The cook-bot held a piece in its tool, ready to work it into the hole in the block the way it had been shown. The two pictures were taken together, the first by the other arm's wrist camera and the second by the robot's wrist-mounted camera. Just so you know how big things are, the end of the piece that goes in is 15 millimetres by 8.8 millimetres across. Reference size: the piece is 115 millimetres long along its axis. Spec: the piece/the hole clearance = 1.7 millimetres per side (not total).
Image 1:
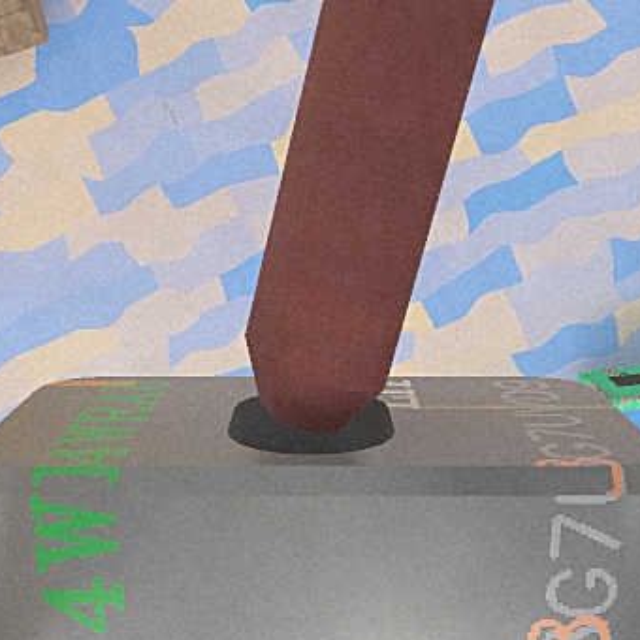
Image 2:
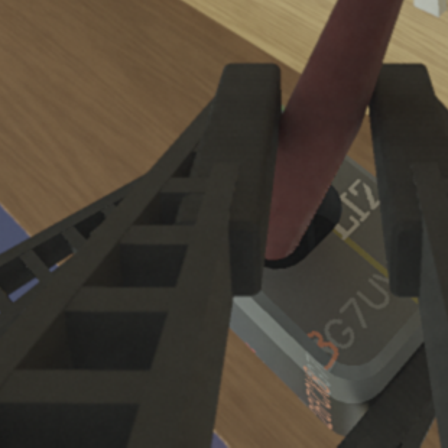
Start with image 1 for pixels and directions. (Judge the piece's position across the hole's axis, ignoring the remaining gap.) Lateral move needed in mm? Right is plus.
0.9 mm

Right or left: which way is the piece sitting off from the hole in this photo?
left

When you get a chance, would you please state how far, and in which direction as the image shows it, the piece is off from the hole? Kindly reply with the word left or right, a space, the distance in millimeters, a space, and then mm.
left 0.9 mm

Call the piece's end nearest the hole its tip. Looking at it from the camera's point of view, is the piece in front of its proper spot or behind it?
front

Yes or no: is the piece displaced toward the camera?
Yes

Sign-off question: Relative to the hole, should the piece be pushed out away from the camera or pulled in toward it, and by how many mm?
Out away from the camera, 1.9 mm

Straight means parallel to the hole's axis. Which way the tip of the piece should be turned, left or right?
It should be turned to the right.
